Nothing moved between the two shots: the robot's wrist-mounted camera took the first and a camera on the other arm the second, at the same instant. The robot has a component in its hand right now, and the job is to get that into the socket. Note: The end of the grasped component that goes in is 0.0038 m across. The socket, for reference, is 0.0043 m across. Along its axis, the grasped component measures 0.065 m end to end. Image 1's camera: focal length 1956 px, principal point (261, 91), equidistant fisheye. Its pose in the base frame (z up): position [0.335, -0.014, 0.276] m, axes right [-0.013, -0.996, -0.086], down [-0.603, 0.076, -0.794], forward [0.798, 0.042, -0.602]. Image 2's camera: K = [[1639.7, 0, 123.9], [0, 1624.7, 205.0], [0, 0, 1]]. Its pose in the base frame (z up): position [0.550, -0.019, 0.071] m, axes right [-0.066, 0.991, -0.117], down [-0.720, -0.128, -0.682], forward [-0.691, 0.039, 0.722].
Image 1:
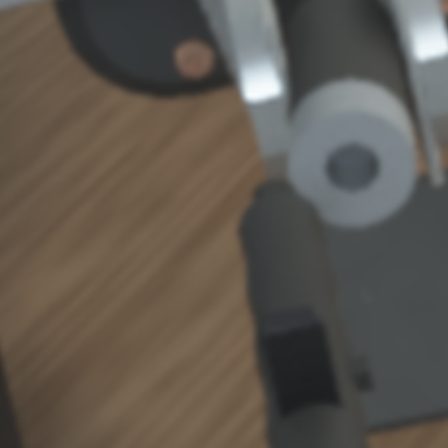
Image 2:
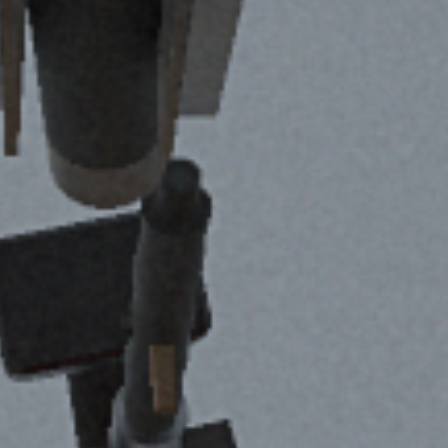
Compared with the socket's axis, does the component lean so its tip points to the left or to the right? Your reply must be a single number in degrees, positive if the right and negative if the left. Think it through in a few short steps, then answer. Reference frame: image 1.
Tip at (275, 198)
30 mm back along its center line: (311, 404)
If it were straight, that would be at (273, 398)
The difference has a component of 37.8 px to the right
At about 15.36 px/mm, that's 37.8 / 15.36 = 2.5 mm
Its back end leans asin(2.5 / 30) = 5° that way, so its tip points to the left
=> -5
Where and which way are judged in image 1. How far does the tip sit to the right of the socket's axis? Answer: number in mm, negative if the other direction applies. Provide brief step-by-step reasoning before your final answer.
Tip at (275, 198), socket at (352, 169)
Gap along the axis ≈ 2.0 mm
Pushed straight in, it lands at (275, 187)
Its miss has a component of 78.3 px to the left
Scale that way ≈ 12.58 px/mm
Offset = 78.3 / 12.58 = 6.2 mm
=> -6.2
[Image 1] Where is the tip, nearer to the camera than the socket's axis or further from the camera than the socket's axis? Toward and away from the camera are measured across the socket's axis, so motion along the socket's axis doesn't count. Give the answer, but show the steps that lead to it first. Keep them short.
Tip at (275, 198), socket at (352, 169)
Gap along the axis ≈ 2.0 mm
Pushed straight in, it lands at (275, 187)
Its miss has a component of 15.8 px further from the camera
Scale that way ≈ 11.38 px/mm
Offset = 15.8 / 11.38 = 1.4 mm
=> further
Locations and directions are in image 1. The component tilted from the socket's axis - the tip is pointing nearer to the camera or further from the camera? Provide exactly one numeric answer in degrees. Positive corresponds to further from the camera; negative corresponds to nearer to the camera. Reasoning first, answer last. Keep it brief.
If it were straight, the component would be seen about 26° from end-on
It's seen about 27° from end-on
Its back end leans 27 - 26 = 1° further from the camera, so its tip points nearer to the camera
=> -1
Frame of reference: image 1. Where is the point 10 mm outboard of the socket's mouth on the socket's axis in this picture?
(357, 225)
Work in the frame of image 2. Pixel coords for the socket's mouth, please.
(107, 160)
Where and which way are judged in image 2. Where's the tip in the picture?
(180, 174)
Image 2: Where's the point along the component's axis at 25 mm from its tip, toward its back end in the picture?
(162, 314)
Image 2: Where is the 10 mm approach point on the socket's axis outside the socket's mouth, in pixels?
(112, 219)
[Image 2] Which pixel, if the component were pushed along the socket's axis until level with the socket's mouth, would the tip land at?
(180, 161)
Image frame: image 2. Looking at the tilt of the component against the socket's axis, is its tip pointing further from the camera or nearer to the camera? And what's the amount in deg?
further, 2°
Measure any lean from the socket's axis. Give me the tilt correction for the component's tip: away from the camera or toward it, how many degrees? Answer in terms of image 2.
Toward the camera, 2°
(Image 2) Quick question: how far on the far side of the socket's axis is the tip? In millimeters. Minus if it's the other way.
-0.5
